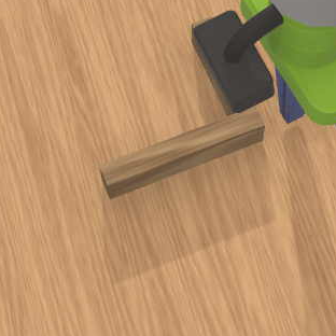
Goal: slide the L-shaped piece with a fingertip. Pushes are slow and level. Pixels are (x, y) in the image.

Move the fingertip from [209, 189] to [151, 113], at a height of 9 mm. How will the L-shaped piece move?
It slides, and turns clockwise by about 35° (seen from above).
